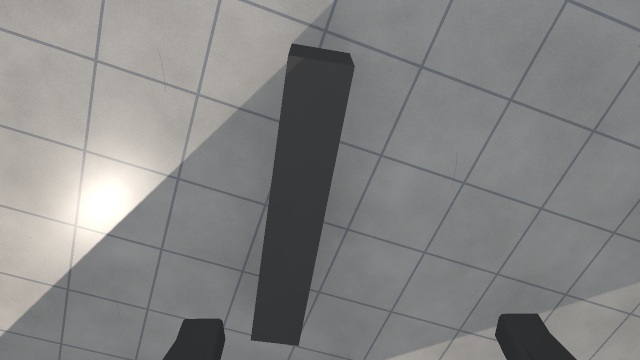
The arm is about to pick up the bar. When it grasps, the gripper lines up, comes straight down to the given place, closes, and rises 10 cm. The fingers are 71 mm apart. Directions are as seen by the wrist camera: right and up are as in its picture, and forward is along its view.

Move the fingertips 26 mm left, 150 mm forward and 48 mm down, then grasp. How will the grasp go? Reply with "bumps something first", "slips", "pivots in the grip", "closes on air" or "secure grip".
secure grip

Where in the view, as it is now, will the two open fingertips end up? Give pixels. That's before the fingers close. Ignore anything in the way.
(236, 323) and (352, 321)

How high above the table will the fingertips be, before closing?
19 mm

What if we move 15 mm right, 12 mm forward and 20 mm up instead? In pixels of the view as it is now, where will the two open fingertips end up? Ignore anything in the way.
(286, 244) and (531, 240)
